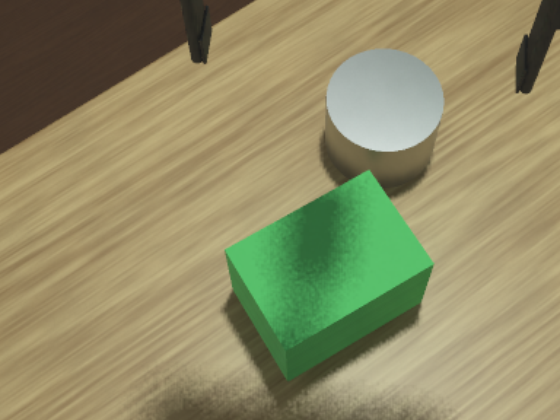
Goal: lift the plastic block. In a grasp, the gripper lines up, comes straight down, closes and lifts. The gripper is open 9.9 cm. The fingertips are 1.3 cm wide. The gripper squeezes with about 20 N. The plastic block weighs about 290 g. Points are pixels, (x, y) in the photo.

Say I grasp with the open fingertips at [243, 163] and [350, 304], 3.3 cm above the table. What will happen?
A finger hits the plastic block on the way in.
